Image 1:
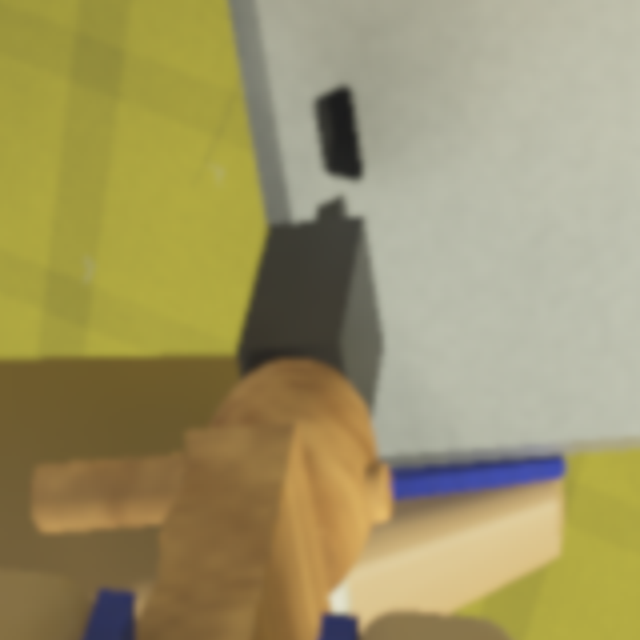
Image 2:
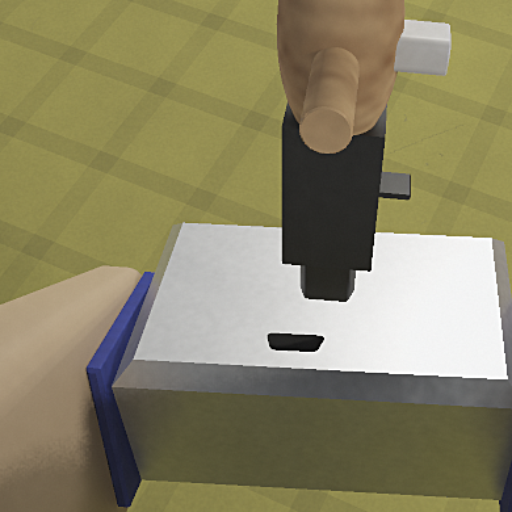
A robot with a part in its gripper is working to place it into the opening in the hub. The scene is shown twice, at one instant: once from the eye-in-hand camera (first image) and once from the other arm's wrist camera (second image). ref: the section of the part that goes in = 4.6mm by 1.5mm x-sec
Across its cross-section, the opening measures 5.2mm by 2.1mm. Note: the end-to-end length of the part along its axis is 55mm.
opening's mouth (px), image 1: [338, 135]
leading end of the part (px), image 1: [337, 236]
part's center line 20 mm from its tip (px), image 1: [292, 455]
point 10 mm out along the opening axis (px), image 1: [318, 216]
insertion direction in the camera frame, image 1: [0.09, -0.58, 0.81]
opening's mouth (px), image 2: [294, 342]
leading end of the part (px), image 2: [326, 294]
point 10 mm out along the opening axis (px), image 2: [289, 255]
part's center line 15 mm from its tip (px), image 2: [334, 137]
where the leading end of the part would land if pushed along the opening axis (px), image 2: [327, 343]
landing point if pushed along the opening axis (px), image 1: [348, 188]
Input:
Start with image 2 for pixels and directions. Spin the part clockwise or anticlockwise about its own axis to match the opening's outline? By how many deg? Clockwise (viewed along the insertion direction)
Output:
0°
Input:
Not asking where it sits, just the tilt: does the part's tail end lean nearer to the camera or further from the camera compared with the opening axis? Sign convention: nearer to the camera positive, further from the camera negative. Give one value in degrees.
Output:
1
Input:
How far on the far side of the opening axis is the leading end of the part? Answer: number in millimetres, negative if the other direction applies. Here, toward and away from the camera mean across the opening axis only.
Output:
-0.3
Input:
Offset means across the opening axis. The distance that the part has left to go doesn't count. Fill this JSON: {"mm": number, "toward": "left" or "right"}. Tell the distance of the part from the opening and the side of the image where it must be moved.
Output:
{"mm": 2.9, "toward": "left"}
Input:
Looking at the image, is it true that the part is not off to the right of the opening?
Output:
No
